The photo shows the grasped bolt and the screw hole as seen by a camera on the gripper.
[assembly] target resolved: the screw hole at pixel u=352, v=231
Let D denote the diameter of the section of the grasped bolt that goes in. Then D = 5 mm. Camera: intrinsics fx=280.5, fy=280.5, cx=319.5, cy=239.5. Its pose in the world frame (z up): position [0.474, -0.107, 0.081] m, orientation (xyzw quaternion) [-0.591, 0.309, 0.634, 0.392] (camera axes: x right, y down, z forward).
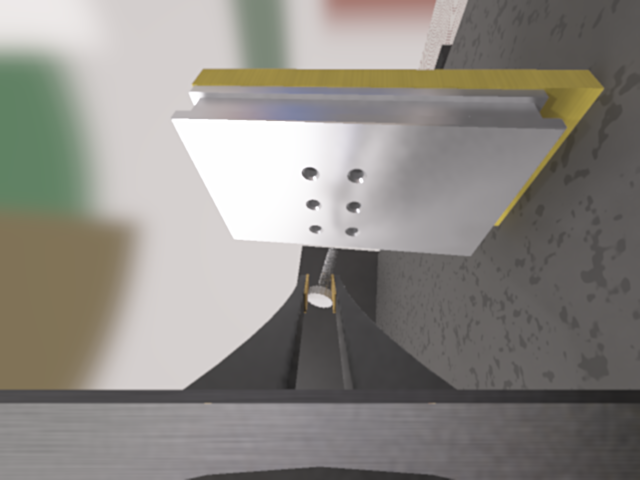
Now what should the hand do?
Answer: Tilt the grasped bolt's rear end 7° to the right and 5° further from the camera, pivoting on its tip. Shift the grasped bolt 8.7 mm to the right and 7.0 mm nearer to the camera. Then guide it straight in.
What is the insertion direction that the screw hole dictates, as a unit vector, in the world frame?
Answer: [0.42, 0.91, 0.00]
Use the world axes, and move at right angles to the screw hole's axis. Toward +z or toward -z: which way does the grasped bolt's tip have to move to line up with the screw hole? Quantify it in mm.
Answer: -z, 9.0 mm
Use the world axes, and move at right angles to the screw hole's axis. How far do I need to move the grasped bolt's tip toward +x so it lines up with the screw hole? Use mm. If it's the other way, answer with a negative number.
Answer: 6.0
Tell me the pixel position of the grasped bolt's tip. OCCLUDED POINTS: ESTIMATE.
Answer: (333,251)
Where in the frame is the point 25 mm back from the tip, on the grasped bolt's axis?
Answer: (321,293)
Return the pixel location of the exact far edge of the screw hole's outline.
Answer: (352,235)
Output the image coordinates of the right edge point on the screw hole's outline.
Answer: (358,232)
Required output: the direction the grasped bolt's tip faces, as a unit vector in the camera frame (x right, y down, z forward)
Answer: [0.25, -0.74, 0.62]
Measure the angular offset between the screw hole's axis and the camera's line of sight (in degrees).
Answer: 54°
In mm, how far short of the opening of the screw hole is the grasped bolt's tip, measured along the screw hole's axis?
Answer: 8.0 mm
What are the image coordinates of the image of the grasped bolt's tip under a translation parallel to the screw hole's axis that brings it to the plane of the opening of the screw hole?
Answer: (334,238)
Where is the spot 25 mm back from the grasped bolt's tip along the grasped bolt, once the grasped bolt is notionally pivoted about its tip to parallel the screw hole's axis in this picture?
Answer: (328,297)
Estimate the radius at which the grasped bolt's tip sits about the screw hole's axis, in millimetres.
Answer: 11.2 mm
